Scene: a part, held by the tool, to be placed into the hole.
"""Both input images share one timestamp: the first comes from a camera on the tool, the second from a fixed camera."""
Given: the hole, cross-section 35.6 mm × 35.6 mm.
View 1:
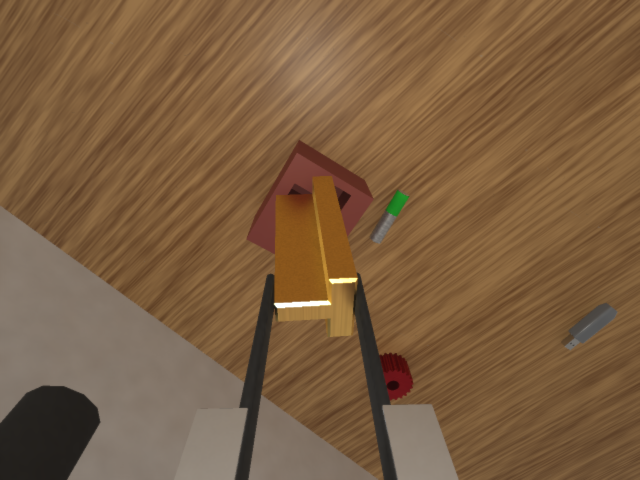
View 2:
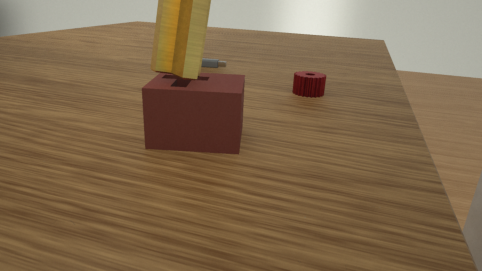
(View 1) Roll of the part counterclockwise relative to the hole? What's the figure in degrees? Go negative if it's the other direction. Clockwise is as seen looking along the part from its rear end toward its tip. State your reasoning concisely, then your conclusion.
Across its tip, its midline runs from (278, 201) to (329, 199)
Matched to the hole, that would run from (281, 189) to (325, 211)
So it's rolled about 32° counterclockwise
=> 32

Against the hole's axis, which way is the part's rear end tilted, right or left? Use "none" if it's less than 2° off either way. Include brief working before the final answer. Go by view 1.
Tip at (303, 200)
50 mm back along its center line: (308, 246)
If it were straight, that would be at (302, 231)
The difference has a component of 6.7 px right
At about 1.9 px/mm, that's 6.7 / 1.9 = 3.5 mm
Its rear end leans asin(3.5 / 50) = 4° that way, so its tip points left
=> Right

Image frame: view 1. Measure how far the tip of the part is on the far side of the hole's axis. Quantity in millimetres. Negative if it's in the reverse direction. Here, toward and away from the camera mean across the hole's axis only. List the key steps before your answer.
View 1: tip at (303, 200), hole at (313, 204)
View 2: tip at (180, 76), hole at (183, 80)
Let g be the gap along the axis, d the offset away from view 1's camera, and s the offset to the right in view 1
s ≈ -6.5 mm
In view 1 it looks -2.2 mm out along the axis: 0.33 g + 0.94 d + 0.04 s = -2.2
In view 2 it looks 3.4 mm out along the axis: 0.97 g + 0.08 d + 0.22 s = 3.4
Solving: g = 5.3 mm, d = -3.9 mm
=> -3.9

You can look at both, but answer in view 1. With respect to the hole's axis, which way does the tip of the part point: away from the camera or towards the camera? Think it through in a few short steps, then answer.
Tip at (303, 200)
50 mm back along its center line: (308, 246)
If it were straight, that would be at (302, 231)
The difference has a component of 15.9 px away from the camera
At about 1.73 px/mm, that's 15.9 / 1.73 = 9.2 mm
Its rear end leans asin(9.2 / 50) = 11° that way, so its tip points towards the camera
=> Towards

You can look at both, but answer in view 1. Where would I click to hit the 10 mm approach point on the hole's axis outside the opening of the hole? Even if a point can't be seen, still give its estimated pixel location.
(313, 209)

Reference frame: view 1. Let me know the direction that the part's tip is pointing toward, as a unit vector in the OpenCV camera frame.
[-0.09, -0.57, 0.81]

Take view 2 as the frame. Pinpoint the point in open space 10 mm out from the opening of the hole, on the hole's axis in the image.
(182, 67)

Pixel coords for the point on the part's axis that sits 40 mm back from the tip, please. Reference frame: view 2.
(188, 19)

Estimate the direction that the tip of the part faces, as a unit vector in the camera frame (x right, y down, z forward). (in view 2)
[-0.17, 0.96, 0.22]

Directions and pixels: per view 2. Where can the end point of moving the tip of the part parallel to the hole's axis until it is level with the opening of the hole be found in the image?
(180, 83)

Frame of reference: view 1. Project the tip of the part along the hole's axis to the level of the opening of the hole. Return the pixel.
(303, 198)

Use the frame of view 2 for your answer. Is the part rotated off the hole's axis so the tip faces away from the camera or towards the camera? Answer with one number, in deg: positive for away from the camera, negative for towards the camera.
-7

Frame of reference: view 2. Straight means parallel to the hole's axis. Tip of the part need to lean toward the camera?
No
